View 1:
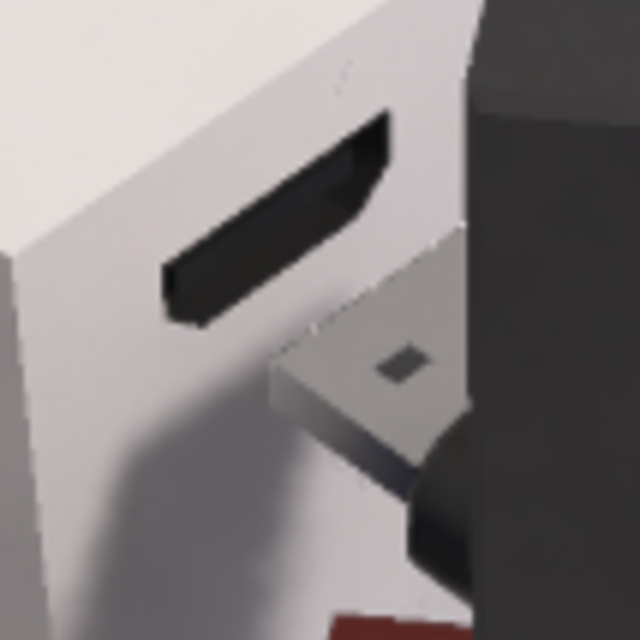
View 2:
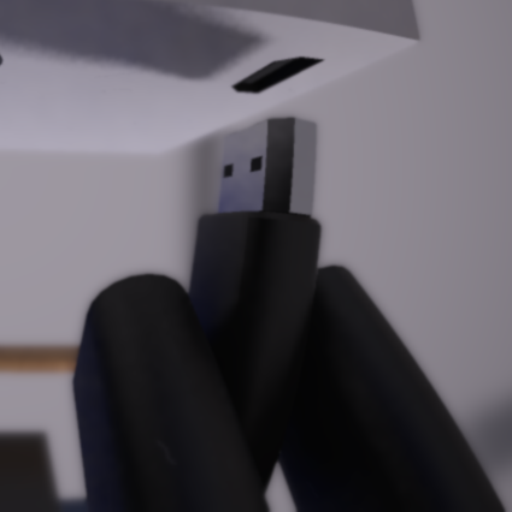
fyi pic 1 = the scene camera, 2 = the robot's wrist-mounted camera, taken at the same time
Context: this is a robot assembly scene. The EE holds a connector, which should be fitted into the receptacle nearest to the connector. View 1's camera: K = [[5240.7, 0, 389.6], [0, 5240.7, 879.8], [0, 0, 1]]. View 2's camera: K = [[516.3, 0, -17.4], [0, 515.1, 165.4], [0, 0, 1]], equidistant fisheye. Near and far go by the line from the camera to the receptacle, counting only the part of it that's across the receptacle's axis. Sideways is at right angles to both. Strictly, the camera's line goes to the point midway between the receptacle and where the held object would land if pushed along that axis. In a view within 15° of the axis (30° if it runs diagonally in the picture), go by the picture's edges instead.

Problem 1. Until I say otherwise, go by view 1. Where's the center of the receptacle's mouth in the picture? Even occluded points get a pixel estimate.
[279, 229]
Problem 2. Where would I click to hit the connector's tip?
[376, 315]
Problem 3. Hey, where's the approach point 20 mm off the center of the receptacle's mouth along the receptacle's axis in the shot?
[622, 428]
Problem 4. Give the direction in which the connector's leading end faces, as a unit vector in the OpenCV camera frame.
[-0.72, -0.56, 0.40]
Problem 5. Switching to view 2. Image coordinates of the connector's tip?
[262, 130]
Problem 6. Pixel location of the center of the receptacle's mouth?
[270, 76]
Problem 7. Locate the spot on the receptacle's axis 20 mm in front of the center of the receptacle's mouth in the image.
[275, 267]
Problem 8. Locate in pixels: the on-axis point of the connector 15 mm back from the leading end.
[249, 276]
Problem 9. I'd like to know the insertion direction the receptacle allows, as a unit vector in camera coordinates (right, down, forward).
[0.03, -0.99, 0.11]
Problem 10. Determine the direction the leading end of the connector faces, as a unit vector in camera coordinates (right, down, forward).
[0.15, -0.98, 0.11]
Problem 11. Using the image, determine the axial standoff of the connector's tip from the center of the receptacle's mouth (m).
0.0059 m
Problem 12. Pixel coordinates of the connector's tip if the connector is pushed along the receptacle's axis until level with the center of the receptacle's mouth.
[258, 75]
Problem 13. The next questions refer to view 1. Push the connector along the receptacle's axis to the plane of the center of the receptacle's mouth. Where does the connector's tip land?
[279, 257]
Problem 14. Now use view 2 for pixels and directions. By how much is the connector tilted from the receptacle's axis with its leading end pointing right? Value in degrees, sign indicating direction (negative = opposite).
+6
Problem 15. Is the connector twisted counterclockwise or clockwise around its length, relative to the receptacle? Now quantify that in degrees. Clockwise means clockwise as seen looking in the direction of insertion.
clockwise, 1°
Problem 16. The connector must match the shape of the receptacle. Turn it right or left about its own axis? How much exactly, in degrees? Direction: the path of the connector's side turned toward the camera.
left, 1°
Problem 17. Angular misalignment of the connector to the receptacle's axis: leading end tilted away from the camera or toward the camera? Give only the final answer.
away
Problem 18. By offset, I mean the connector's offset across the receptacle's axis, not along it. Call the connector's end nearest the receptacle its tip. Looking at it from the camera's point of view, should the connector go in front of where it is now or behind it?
behind
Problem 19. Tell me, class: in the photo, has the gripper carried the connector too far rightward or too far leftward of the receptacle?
It has carried it too far leftward.
